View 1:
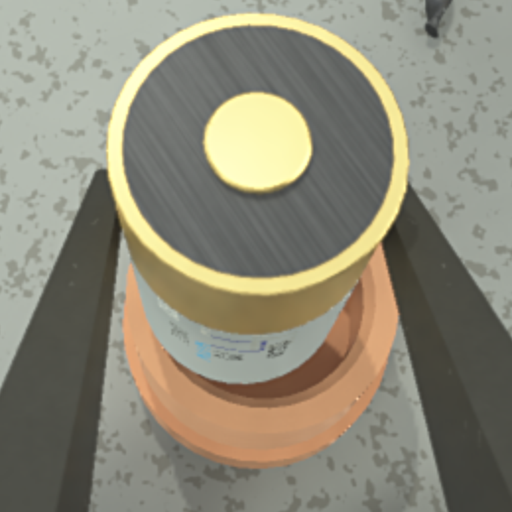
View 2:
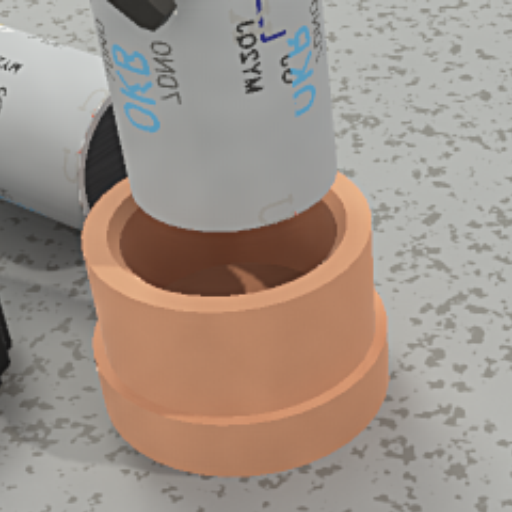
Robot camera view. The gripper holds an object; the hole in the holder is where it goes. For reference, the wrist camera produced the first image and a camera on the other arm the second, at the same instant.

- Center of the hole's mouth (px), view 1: [261, 291]
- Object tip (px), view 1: [239, 281]
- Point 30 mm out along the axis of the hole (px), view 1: [272, 235]
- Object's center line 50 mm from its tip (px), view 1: [252, 178]
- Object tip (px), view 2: [234, 176]
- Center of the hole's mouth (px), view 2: [227, 224]
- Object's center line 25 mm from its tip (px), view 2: [211, 25]
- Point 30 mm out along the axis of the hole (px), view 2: [204, 48]
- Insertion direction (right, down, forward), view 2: [0.00, 0.70, 0.72]
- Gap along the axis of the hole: 6.6 mm
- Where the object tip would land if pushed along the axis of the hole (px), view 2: [239, 211]
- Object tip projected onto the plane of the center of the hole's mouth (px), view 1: [238, 292]

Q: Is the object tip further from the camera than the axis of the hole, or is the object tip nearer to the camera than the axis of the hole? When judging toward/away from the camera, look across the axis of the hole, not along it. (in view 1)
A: Nearer

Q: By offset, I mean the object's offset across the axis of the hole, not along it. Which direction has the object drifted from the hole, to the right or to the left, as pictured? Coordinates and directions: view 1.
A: It has drifted to the left.

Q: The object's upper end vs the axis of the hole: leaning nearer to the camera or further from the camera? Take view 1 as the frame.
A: Nearer

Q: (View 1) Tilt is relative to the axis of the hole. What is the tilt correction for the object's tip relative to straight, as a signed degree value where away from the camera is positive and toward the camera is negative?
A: -2°

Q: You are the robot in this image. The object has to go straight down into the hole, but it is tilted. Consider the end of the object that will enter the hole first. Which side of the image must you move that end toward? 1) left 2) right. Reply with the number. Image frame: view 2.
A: 1

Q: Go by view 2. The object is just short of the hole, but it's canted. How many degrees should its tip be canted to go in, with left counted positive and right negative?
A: +2°
